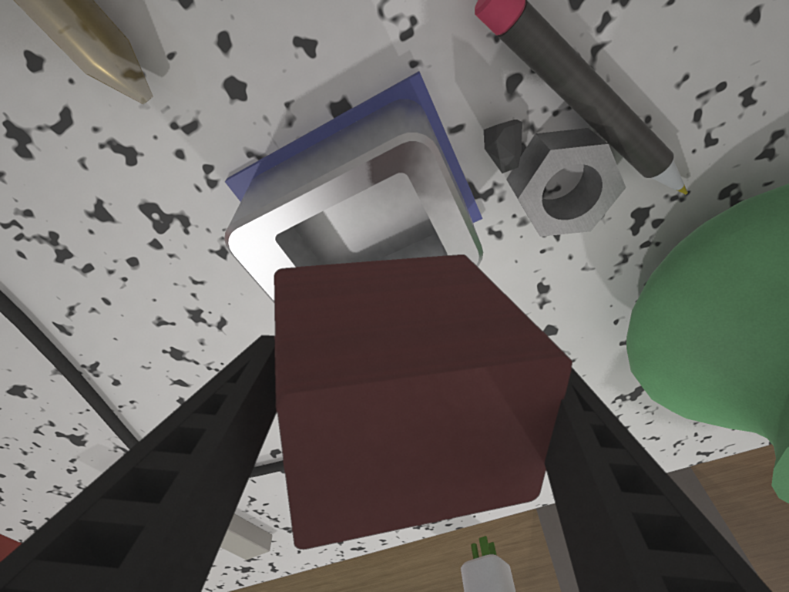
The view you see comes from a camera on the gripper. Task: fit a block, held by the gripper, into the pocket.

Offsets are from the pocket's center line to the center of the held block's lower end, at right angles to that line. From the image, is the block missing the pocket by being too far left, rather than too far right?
No

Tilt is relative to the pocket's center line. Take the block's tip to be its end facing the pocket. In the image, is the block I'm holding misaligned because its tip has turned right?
No

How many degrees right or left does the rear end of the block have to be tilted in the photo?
11° left.

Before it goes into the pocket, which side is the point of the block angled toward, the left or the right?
It's angled toward the left.

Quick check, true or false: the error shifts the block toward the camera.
True

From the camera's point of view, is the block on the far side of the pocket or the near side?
The near side

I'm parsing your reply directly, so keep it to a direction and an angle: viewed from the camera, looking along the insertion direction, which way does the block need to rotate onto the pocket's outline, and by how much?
counterclockwise 29°

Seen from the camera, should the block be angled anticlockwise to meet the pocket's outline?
Yes

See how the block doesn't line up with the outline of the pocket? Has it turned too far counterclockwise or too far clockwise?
clockwise

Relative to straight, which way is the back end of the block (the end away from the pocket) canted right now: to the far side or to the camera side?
Camera side

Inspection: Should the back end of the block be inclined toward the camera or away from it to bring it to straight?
The back end should be inclined 10° away from the camera.

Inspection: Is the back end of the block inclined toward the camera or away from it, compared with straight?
The back end is inclined 10° toward the camera.
